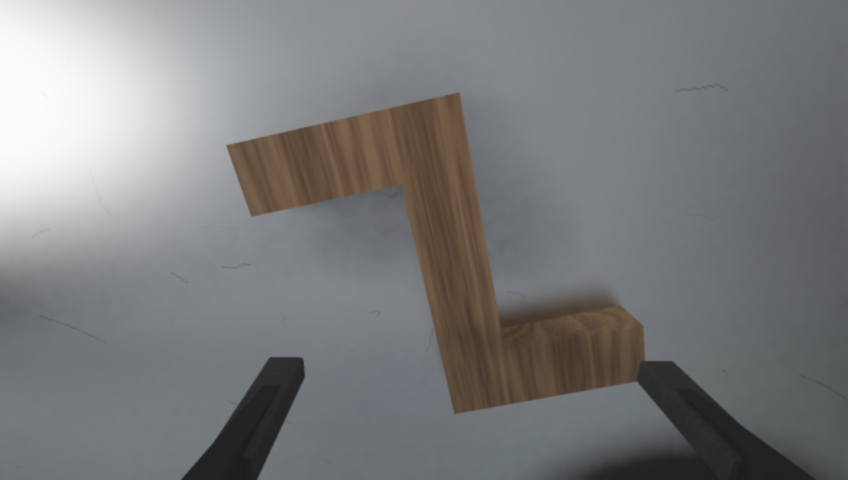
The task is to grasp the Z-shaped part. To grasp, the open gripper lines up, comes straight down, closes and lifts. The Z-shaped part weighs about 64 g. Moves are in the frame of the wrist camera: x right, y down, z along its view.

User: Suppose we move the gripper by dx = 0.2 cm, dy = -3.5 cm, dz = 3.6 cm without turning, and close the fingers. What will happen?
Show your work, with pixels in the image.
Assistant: Open fingertips: [337, 248] and [590, 251]
Their height above the table: 0.9 cm
Way in: clear.
The fingers overlap it by 0.9 cm from their tips.
Width at the pads: 2.6 cm
Once gripped, the pads press on it about 10° from head-on.
Weight: about 64 g
Center of mass: [454, 265], 0.7 cm horizontally from the middle of where it's gripped
The pads can hold that.
Answer: It's held firmly, and lifts cleanly.

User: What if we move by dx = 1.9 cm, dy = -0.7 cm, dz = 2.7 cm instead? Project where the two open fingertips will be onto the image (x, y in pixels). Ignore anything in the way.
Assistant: [380, 325] and [649, 328]

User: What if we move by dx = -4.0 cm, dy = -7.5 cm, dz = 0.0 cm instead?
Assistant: [171, 114] and [504, 120]

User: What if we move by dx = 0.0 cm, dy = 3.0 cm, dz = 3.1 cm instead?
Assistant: [330, 419] and [592, 421]

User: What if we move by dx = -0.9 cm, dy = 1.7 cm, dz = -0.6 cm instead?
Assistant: [265, 432] and [615, 436]

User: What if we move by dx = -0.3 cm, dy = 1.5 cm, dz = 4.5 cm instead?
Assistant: [331, 367] and [568, 369]
